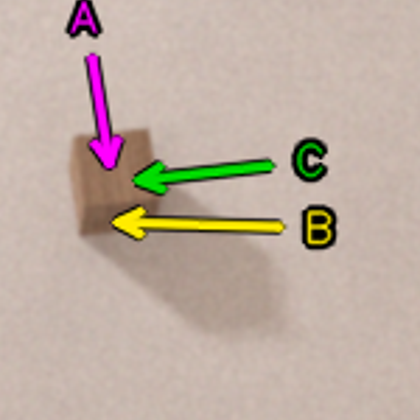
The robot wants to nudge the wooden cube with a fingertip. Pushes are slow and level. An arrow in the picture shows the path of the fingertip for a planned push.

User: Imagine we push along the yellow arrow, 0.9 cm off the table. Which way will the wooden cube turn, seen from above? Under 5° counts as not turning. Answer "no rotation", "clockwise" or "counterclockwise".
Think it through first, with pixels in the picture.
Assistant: The push goes from [279, 226] to [118, 222].
In the picture, it goes mostly left.
The center of mass is at [113, 182].
The push's line passes below the center of mass.
Pushing left, below the center of mass, turns it clockwise.
Answer: clockwise
